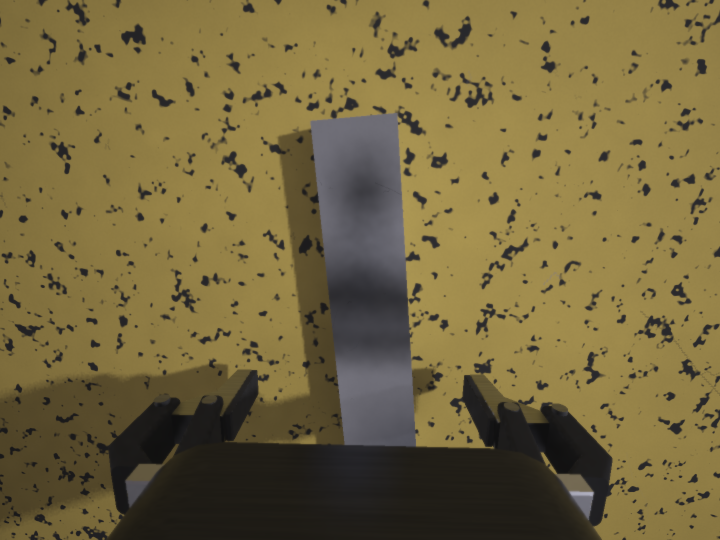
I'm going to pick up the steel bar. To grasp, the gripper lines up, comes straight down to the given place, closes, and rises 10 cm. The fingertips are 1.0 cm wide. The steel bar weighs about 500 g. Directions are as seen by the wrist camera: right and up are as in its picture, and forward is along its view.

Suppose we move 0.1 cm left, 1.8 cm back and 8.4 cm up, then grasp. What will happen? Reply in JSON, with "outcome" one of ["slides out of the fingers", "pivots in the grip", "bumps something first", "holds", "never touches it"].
{"outcome": "never touches it"}
